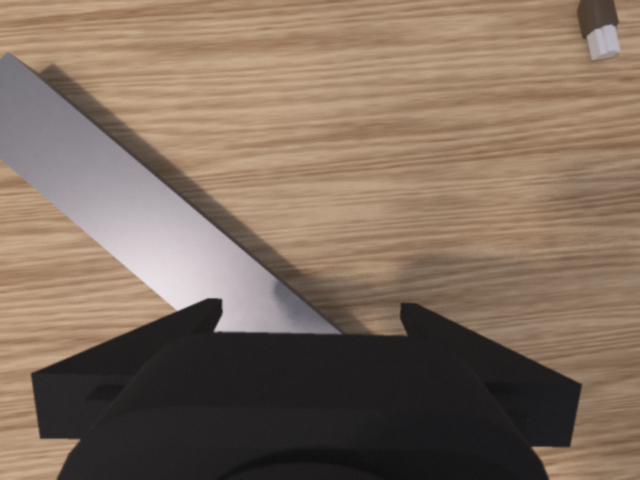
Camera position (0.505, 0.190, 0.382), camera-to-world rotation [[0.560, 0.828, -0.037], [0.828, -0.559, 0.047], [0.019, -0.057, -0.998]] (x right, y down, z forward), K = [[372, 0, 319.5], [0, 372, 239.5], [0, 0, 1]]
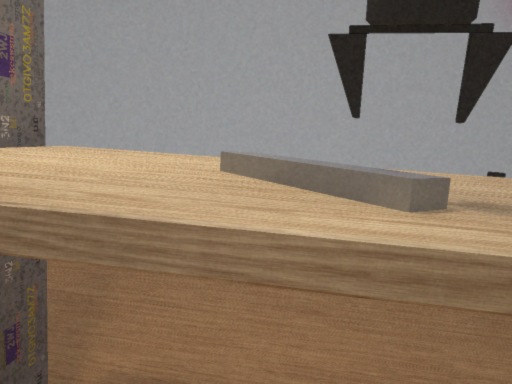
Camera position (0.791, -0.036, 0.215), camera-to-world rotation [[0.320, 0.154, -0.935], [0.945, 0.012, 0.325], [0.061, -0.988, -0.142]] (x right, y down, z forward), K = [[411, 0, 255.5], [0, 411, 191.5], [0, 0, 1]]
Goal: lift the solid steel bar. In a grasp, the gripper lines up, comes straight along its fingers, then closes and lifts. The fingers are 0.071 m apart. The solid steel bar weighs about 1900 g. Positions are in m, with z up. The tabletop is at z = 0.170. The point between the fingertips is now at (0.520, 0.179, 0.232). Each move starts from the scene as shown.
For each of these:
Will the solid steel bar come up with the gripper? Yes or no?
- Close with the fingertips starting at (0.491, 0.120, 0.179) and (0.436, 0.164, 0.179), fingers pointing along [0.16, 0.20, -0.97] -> No
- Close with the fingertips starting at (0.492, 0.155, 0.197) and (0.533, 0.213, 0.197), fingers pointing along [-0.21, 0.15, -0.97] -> No
